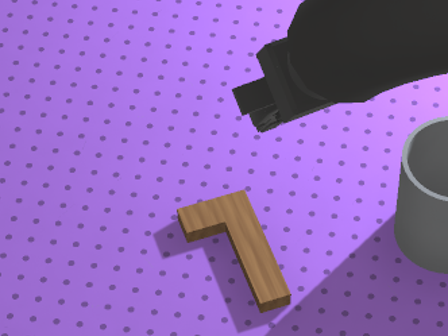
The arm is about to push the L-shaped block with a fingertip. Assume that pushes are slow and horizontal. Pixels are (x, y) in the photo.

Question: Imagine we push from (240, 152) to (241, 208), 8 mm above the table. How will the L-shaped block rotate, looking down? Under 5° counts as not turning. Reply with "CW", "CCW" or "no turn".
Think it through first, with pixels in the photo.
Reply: In the photo, it goes mostly down.
The center of mass is at (240, 243).
The push's line passes through the center of mass.
Pushing down, through the center of mass, slides it with almost no turn.
Answer: no turn
